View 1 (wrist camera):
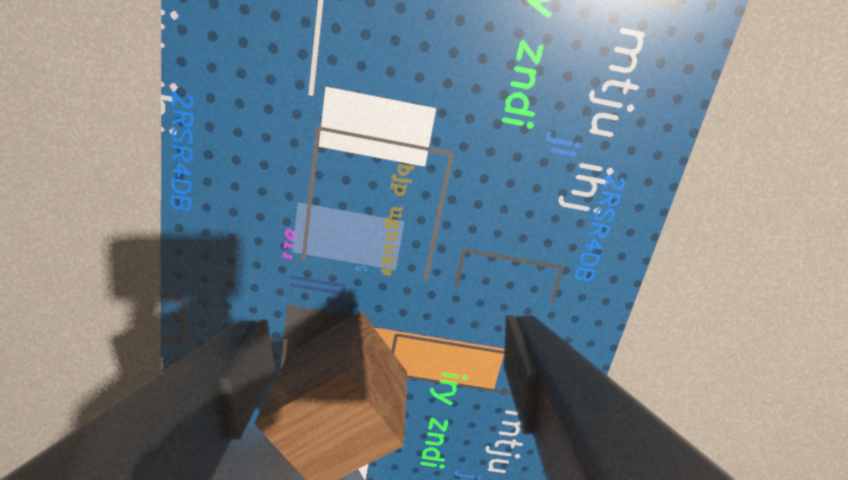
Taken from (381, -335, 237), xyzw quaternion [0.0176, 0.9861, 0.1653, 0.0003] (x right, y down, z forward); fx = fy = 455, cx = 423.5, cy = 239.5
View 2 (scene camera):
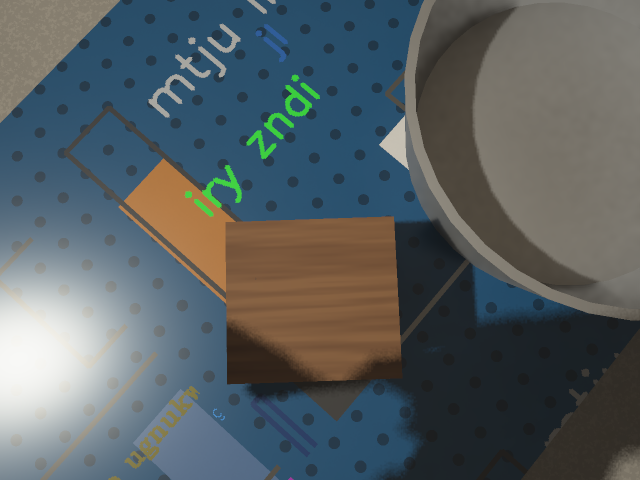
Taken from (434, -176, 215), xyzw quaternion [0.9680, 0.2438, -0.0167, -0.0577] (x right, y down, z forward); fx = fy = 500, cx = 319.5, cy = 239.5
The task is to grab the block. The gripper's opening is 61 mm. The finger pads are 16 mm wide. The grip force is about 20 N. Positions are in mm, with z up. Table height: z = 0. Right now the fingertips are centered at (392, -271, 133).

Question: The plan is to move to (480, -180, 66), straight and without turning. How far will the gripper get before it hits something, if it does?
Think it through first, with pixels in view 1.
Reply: Path of the gripper's tip: (388, 342) to (223, 442)
Height above the table: 133 mm to 66 mm
Nothing is in the way.
Answer: All the way

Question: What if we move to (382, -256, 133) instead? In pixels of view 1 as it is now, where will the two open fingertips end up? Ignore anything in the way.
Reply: (318, 390) and (541, 386)

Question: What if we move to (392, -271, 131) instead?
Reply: (274, 341) and (503, 337)

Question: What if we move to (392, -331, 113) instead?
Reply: (262, 105) and (496, 100)
